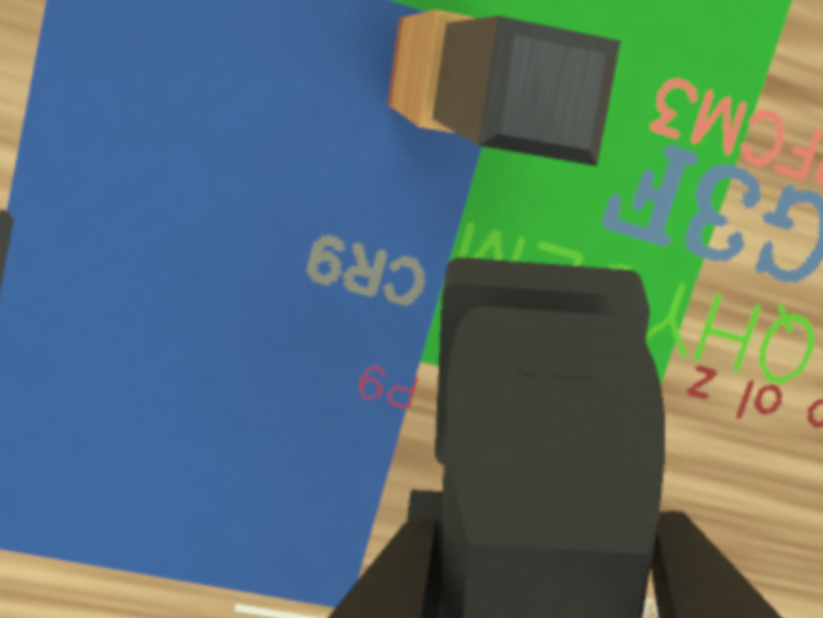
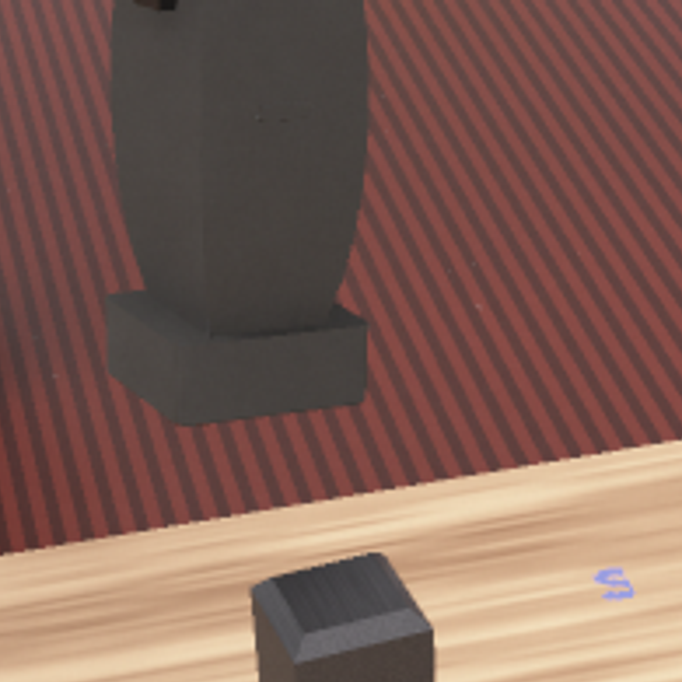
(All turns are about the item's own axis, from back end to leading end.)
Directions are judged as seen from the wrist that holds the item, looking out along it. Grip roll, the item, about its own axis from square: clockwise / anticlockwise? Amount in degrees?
clockwise, 7°
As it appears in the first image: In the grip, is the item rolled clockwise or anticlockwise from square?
clockwise
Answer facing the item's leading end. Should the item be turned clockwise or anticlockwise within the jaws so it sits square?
clockwise
